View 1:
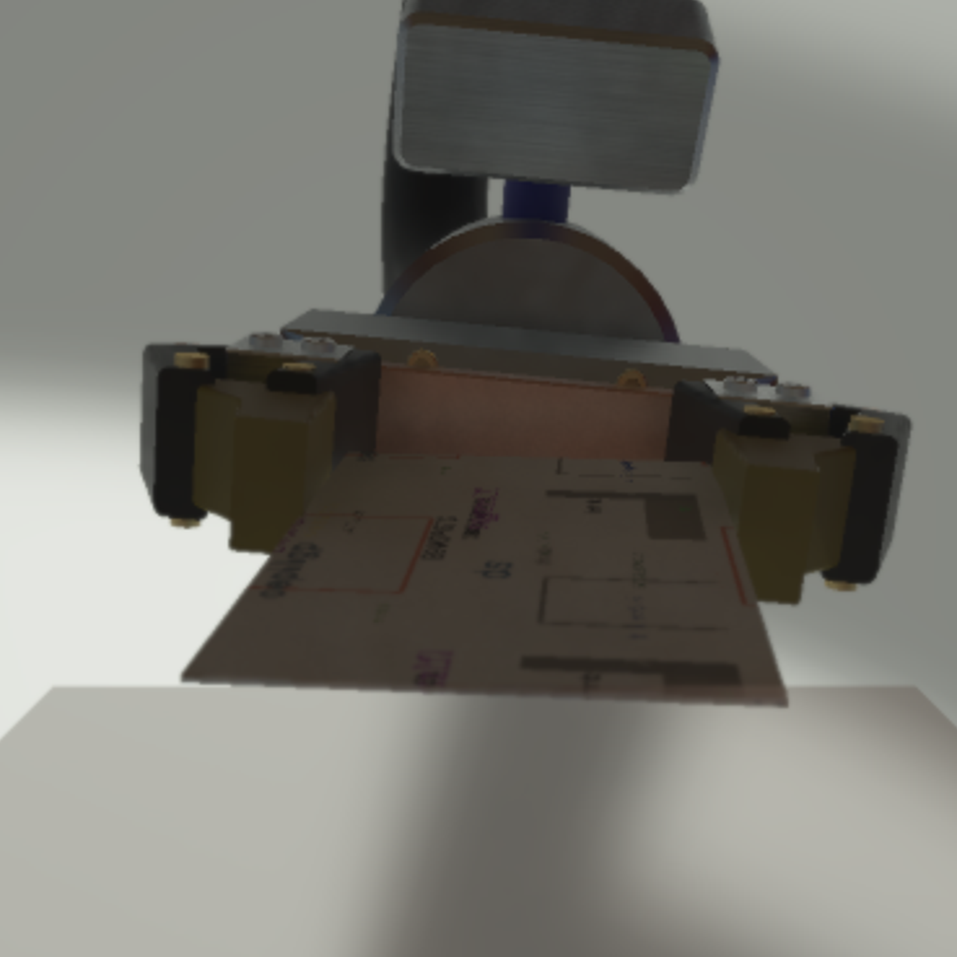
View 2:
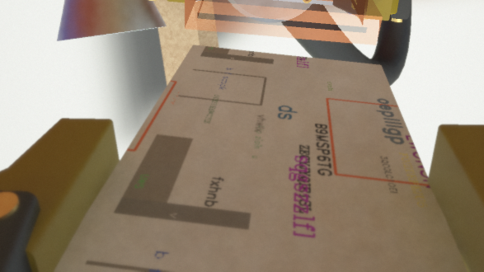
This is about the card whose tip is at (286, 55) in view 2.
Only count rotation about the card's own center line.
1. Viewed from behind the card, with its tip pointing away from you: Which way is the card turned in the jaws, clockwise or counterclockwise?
Clockwise

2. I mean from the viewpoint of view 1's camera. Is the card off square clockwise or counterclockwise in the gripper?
Counterclockwise

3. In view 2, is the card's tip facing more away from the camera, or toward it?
Away
